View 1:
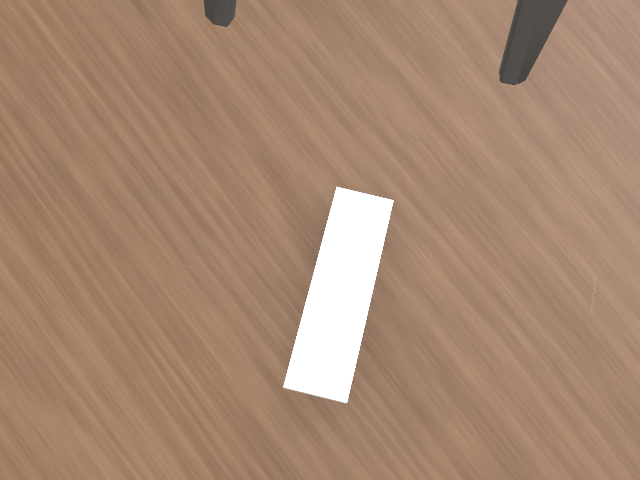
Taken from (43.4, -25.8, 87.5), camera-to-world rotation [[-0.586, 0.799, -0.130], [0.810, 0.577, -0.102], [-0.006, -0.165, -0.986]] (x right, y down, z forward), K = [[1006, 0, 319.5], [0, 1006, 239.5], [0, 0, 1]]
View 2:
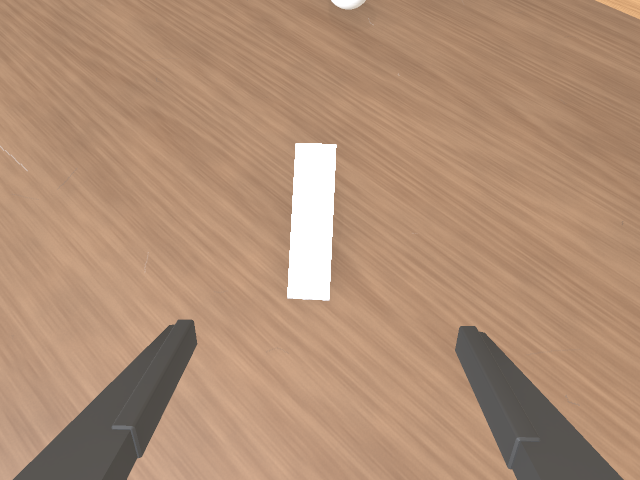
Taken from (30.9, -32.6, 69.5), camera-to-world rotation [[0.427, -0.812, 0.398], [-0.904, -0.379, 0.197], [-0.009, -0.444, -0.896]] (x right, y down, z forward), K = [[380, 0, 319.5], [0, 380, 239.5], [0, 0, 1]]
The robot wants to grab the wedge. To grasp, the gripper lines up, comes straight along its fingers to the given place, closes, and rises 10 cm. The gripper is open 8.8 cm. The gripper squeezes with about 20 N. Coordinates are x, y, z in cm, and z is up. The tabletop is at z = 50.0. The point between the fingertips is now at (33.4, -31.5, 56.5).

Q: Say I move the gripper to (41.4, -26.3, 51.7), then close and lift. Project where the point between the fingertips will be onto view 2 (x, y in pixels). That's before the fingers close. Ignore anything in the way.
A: (301, 186)

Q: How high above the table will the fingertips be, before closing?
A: 1.7 cm

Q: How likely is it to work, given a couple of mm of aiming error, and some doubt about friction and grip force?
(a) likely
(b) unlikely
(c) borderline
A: a
